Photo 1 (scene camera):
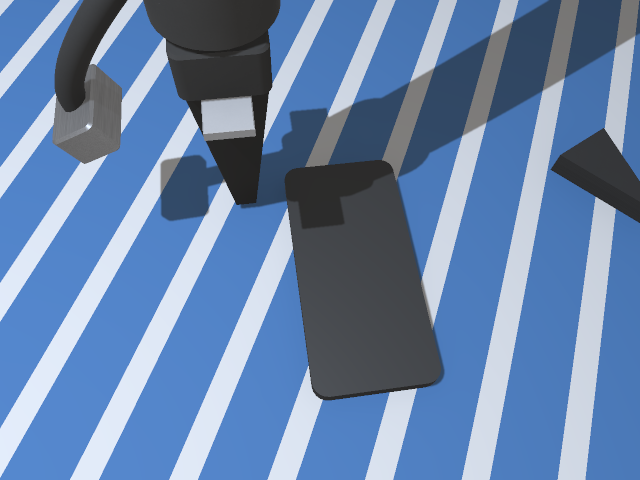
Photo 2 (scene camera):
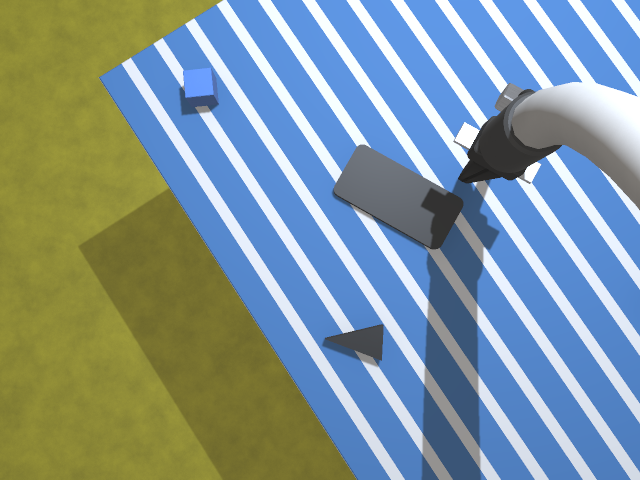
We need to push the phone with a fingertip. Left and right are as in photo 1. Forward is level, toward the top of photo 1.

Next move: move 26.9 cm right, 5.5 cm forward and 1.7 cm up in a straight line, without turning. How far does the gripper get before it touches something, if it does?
About 2.1 cm
